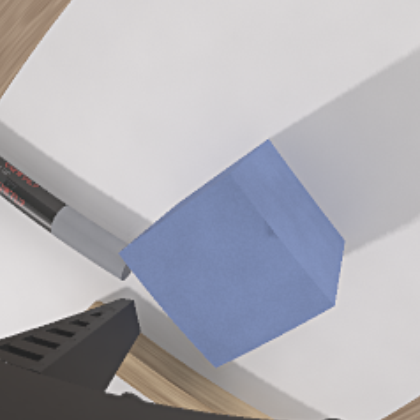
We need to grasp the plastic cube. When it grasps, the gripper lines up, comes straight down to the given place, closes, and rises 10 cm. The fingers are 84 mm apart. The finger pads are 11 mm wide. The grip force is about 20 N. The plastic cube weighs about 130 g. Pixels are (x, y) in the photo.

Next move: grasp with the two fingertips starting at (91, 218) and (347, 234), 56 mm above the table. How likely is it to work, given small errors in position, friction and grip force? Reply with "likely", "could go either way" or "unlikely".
unlikely
